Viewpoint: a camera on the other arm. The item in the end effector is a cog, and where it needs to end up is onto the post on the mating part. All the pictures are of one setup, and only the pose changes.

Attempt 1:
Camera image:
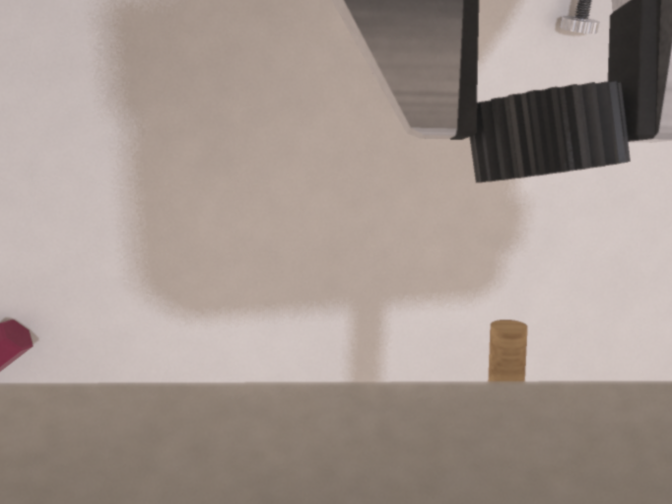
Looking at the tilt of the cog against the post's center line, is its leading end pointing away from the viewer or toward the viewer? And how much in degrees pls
Toward, 4 degrees

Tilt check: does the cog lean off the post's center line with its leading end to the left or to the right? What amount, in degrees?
Right, 10 degrees

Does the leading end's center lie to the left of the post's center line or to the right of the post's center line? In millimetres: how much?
Right, 5 mm

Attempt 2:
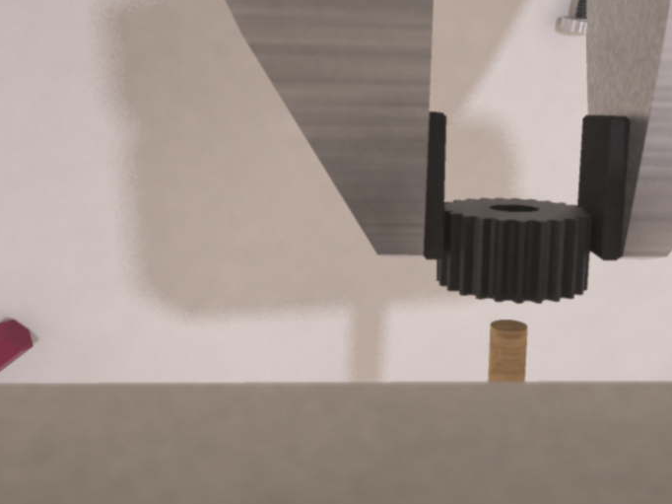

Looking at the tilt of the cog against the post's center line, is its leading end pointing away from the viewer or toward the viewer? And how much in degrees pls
0 degrees

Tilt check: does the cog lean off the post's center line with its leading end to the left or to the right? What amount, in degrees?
0 degrees

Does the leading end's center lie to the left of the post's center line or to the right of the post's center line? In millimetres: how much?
0 mm

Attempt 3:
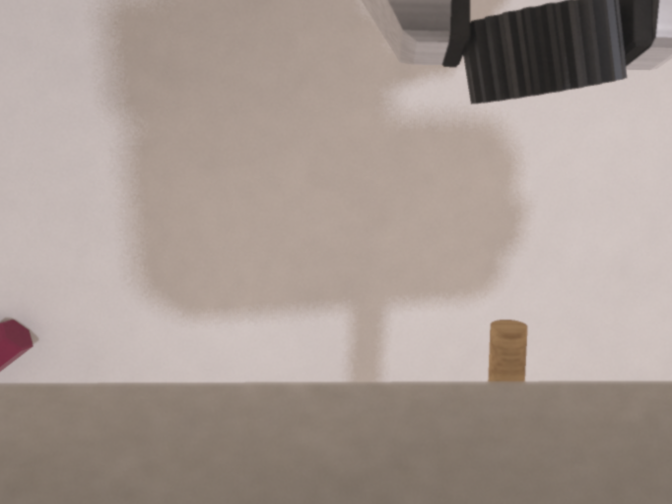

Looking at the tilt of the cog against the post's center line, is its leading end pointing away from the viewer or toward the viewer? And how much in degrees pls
Away, 3 degrees

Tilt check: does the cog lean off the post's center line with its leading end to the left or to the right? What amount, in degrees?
Right, 10 degrees

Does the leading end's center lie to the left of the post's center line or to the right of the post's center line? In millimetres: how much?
Right, 3 mm

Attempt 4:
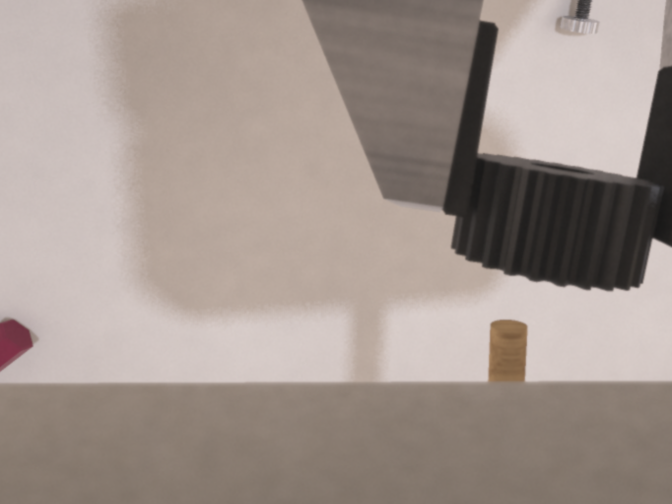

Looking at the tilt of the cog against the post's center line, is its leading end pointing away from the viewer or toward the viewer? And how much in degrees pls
Toward, 1 degree

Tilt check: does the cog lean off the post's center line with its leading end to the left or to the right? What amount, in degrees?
Left, 7 degrees

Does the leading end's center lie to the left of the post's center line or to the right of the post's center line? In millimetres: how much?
Right, 4 mm
